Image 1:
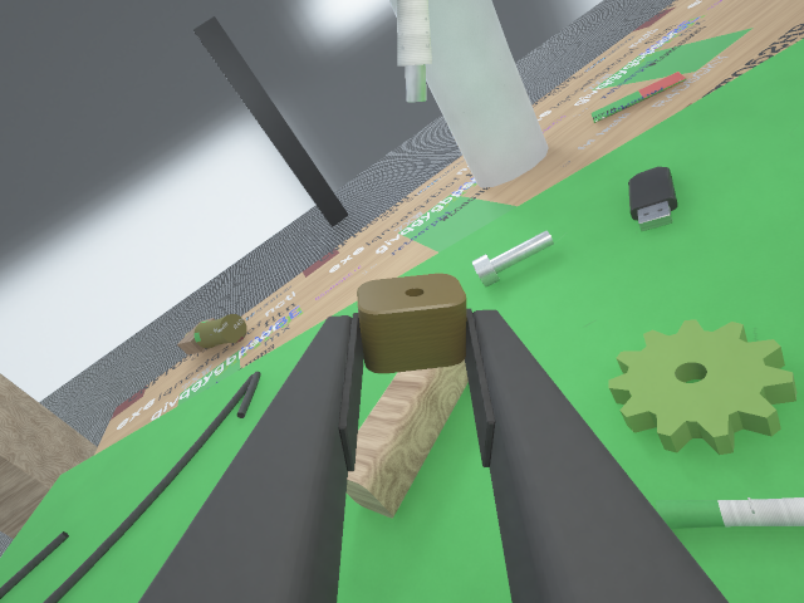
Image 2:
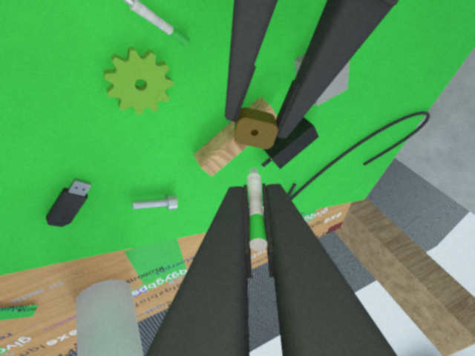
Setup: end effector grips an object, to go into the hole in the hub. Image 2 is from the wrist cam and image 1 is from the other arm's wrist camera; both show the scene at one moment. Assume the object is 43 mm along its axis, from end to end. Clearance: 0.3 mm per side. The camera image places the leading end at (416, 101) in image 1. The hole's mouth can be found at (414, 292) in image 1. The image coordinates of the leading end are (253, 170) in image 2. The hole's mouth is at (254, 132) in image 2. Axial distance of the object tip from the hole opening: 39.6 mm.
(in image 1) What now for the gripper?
Move the object 2.4 mm to the left. Then push it straight in.
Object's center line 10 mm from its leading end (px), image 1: (413, 39)
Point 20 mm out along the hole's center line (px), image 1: (409, 205)
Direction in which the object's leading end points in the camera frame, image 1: [0.06, 0.88, 0.46]
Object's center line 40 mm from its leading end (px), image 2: (257, 238)
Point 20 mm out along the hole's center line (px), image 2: (256, 150)
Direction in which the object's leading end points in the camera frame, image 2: [0.01, -0.60, 0.80]
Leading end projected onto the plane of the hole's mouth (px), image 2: (250, 131)
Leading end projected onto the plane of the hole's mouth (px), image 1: (425, 291)
